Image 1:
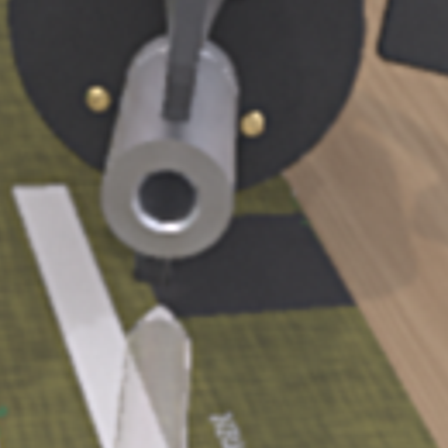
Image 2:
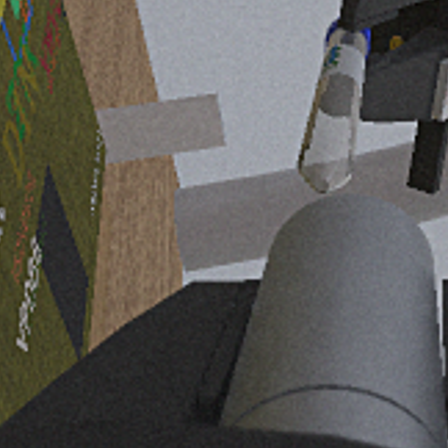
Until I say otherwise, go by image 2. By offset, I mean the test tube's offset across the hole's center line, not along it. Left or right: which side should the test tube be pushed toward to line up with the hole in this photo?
right
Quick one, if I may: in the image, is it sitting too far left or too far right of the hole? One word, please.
left
